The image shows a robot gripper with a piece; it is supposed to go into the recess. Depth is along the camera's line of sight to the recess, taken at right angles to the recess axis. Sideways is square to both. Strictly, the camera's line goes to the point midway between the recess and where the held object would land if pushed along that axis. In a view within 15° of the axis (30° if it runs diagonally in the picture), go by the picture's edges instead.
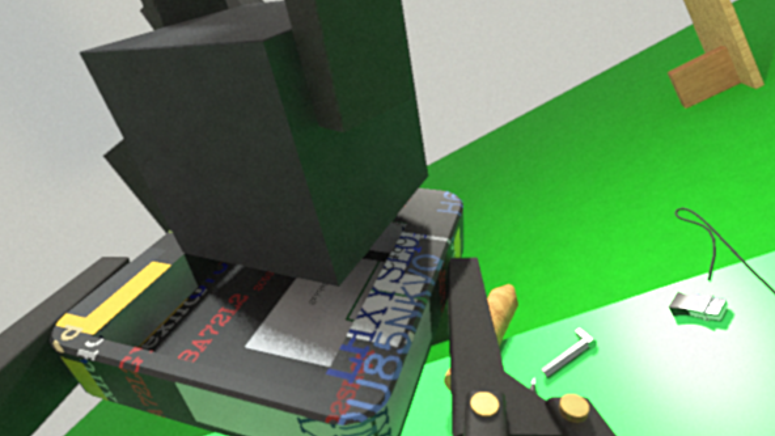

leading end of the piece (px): (313, 212)
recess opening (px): (269, 272)
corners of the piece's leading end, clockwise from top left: (182, 253), (297, 165), (428, 176), (339, 287)
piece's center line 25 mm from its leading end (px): (289, 133)
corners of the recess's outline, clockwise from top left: (90, 336), (242, 201), (407, 222), (315, 392)
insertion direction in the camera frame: [0.06, 0.84, 0.53]
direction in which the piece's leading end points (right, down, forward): [0.14, 0.85, 0.51]
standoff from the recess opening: 2.6 mm
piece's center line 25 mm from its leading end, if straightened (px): (296, 133)
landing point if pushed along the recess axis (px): (315, 219)

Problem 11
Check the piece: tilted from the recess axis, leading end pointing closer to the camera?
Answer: yes

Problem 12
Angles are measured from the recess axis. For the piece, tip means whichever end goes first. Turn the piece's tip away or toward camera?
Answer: away

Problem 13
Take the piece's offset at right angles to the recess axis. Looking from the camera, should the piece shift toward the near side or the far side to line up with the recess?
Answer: Near side

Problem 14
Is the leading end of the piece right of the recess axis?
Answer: yes

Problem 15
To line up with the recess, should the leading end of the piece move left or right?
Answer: left

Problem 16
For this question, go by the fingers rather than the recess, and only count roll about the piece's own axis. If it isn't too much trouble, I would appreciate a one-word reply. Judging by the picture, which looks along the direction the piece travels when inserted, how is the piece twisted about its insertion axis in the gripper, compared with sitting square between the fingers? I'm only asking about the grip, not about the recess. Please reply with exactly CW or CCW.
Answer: CCW

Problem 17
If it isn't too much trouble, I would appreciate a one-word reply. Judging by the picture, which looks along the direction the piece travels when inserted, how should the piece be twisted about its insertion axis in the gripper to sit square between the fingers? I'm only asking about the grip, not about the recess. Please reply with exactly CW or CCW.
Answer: CW

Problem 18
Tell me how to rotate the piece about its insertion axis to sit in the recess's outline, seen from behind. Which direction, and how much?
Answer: Counterclockwise, 7.4 degrees

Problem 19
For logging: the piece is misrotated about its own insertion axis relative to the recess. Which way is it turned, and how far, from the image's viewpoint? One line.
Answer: clockwise 7.4 degrees

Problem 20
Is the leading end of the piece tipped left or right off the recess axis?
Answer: right

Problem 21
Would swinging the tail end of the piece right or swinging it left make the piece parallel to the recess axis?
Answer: right
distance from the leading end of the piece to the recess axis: 23.6 mm
